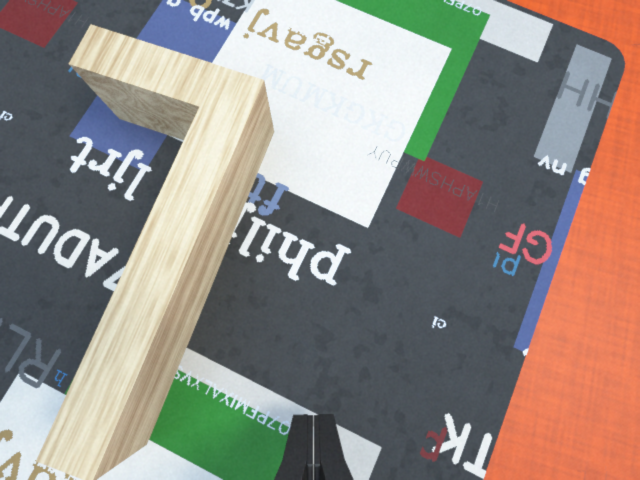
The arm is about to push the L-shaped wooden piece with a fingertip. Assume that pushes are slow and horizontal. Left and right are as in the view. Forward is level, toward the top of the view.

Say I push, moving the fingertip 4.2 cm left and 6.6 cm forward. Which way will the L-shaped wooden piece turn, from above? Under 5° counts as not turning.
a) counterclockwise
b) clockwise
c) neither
c

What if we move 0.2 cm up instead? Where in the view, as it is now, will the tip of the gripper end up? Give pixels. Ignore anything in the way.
(313, 428)
